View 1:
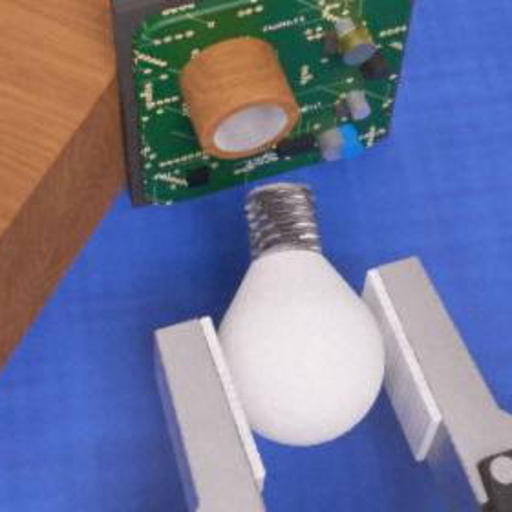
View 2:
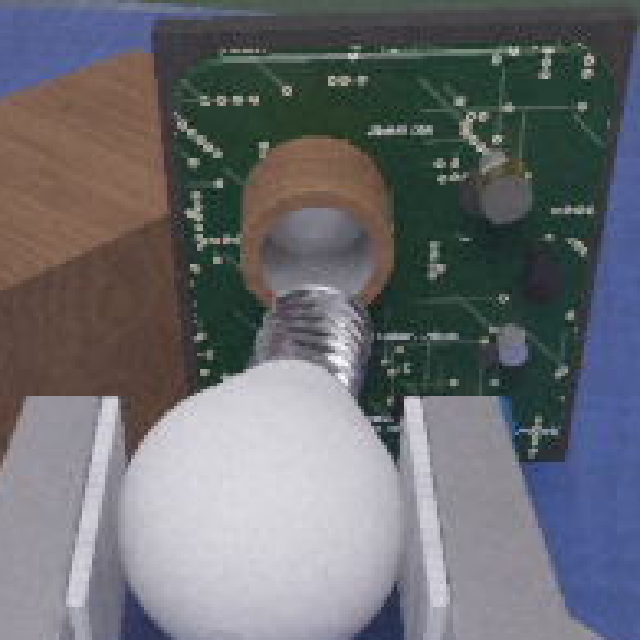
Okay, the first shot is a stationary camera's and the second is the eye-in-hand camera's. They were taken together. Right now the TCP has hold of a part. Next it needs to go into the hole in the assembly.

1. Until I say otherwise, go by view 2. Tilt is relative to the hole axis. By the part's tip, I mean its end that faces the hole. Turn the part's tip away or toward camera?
away

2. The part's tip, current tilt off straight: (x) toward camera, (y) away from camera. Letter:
x

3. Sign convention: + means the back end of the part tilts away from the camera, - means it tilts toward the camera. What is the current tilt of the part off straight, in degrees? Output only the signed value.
+8

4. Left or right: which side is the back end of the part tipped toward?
Left

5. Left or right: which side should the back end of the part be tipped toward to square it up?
Right

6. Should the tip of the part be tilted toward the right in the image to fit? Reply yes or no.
no
